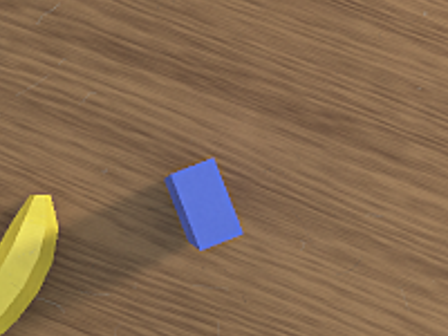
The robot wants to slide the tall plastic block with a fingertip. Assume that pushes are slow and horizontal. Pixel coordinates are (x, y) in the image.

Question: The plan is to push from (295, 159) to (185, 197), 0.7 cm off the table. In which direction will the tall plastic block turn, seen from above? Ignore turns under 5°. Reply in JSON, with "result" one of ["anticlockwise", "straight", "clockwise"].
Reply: {"result": "anticlockwise"}
